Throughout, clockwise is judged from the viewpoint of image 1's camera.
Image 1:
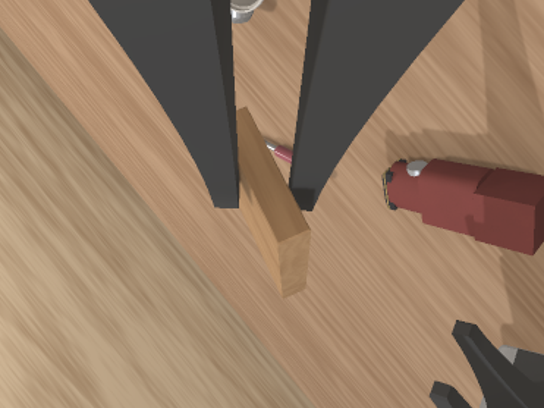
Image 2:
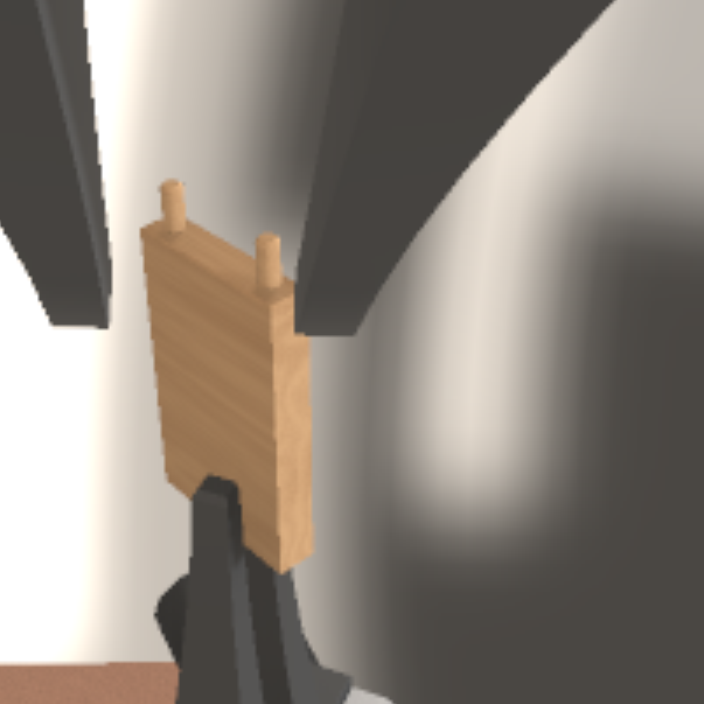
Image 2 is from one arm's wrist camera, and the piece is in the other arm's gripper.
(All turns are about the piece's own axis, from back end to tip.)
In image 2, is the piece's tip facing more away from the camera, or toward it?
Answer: toward
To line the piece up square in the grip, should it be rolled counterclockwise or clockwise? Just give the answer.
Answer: clockwise
